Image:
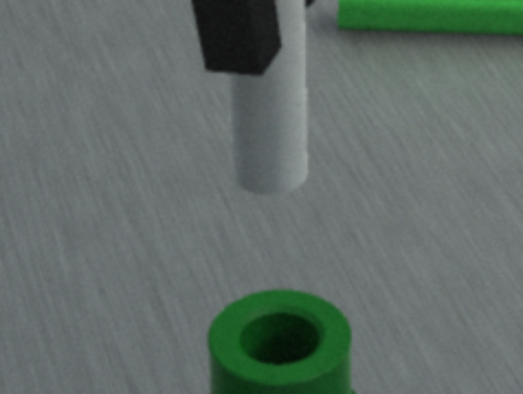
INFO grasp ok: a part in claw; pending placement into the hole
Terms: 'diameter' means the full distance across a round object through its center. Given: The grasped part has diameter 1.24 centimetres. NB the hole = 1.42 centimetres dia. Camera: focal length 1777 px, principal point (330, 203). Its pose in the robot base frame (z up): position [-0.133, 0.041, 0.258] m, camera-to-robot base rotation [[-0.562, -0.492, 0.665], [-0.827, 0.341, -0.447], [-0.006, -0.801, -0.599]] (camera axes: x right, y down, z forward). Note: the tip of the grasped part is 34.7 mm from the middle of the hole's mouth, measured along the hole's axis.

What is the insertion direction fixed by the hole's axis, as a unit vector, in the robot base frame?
[0.00, 0.00, -1.00]

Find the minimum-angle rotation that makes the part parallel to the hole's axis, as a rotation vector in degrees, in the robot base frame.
[0, 0, 0]

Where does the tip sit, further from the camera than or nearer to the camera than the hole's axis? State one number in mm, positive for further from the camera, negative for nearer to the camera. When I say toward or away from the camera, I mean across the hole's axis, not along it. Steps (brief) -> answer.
Tip at (270, 172), hole at (279, 334)
Gap along the axis ≈ 34.7 mm
Pushed straight in, it lands at (275, 332)
Its miss has a component of 2.0 px further from the camera
Scale that way ≈ 3.71 px/mm
Offset = 2.0 / 3.71 = 0.5 mm
Answer: +0.5

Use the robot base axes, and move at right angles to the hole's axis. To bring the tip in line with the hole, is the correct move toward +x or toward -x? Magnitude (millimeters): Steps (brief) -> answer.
Move to the right ≈ 0.7 mm, along [-0.52, -0.85, 0.00]
Move further from the camera ≈ -0.5 mm, along [0.85, -0.52, 0.00]
x: 0.7 × -0.52 + -0.5 × 0.85 = -0.8 mm
Answer: 0.8 mm -x

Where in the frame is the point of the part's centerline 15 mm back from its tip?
(267, 96)

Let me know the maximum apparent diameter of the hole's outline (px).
80

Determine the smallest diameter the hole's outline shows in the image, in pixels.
52

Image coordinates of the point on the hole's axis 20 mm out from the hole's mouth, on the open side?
(276, 244)

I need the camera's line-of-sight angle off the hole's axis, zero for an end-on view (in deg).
49

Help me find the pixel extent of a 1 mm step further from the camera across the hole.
3.7

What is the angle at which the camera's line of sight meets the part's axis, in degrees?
54

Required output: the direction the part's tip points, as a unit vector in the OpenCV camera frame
[0.01, 0.80, 0.60]

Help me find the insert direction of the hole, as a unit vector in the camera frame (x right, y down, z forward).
[0.01, 0.80, 0.60]
